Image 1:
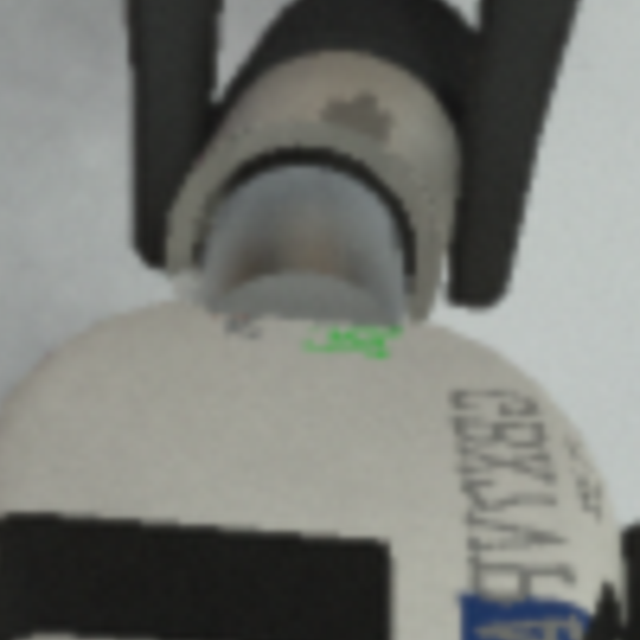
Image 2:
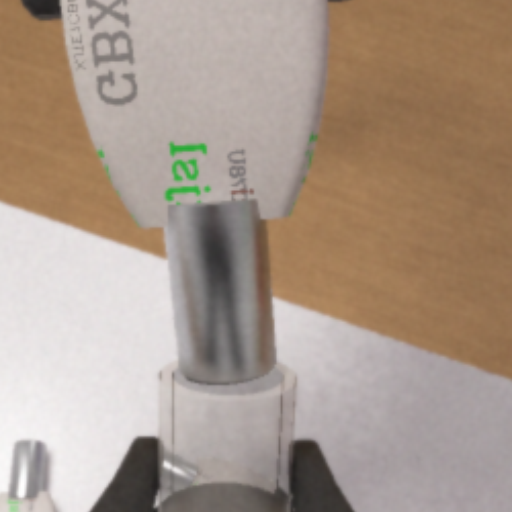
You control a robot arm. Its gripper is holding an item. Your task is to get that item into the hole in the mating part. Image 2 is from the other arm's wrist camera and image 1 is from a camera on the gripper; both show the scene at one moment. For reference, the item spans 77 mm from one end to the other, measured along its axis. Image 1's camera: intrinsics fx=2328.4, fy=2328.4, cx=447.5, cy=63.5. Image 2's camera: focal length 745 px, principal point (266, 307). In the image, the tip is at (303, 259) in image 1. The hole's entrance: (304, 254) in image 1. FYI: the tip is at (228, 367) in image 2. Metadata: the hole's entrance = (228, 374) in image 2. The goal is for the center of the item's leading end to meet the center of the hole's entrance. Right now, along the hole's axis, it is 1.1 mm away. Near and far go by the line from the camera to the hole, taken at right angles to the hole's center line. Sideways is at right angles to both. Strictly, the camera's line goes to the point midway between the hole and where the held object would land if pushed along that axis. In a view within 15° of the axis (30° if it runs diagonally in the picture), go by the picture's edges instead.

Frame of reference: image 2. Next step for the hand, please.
Tilt the item's back end 6° right, pivoting on its tip. Then slide it straight in.
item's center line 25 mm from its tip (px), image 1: (298, 378)
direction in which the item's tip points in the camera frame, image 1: [-0.05, -0.22, 0.97]
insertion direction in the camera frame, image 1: [0.06, -0.22, 0.97]
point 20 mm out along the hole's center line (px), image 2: (232, 244)
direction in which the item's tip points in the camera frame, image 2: [0.07, 0.96, 0.26]
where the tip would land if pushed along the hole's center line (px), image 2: (228, 374)
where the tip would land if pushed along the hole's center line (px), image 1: (305, 255)
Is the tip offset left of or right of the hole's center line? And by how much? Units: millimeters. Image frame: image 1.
0.0 mm
